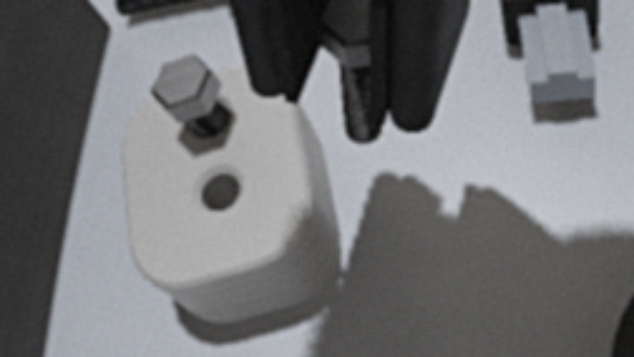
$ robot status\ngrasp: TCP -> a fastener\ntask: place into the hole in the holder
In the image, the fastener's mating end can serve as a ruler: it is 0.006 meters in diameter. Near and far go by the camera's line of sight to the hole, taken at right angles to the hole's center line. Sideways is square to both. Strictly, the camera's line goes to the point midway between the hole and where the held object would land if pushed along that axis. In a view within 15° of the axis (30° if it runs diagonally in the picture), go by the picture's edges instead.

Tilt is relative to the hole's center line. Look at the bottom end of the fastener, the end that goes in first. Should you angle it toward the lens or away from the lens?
toward
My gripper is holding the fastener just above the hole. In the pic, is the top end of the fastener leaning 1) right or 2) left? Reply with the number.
1
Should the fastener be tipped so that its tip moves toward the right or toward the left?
Its tip should move toward the right.
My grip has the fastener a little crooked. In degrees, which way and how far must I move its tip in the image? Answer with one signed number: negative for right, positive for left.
-10°
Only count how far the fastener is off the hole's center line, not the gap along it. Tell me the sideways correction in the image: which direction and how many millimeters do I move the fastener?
Left, 24.1 mm
